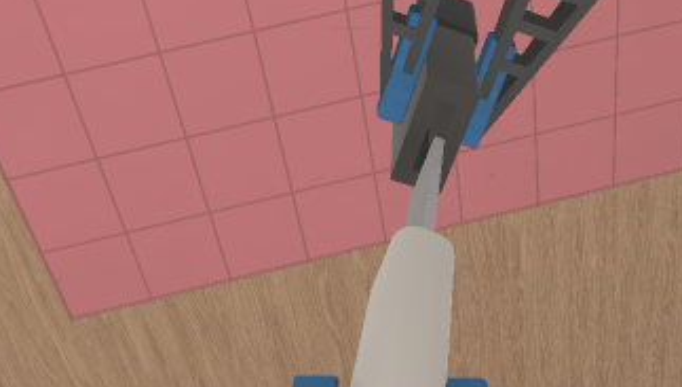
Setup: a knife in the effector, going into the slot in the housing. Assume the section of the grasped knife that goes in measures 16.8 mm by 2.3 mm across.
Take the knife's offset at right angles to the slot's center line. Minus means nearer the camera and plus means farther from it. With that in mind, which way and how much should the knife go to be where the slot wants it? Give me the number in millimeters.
-4.8 mm
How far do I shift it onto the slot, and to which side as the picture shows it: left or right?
1.5 mm to the right
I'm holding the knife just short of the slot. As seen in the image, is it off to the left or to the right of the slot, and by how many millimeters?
To the left, 1.5 mm
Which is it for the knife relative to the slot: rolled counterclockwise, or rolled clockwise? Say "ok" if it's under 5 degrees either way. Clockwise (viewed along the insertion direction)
ok
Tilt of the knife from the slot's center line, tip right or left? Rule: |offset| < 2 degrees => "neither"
right
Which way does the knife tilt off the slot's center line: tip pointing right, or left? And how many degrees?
right, 3 degrees
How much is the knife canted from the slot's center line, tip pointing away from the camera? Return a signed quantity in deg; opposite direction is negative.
6
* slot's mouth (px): (434, 138)
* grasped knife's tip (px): (428, 158)
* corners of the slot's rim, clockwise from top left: (438, 99), (457, 105), (429, 175), (412, 170)
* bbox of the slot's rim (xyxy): [412, 99, 457, 175]
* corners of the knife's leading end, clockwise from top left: (433, 140), (437, 142), (423, 175), (419, 174)
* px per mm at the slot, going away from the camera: 3.9
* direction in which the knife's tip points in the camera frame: [0.09, -0.54, 0.84]
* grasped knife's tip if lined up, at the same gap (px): (434, 139)
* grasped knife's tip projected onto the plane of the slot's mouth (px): (428, 157)
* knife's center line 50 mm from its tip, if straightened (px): (430, 266)
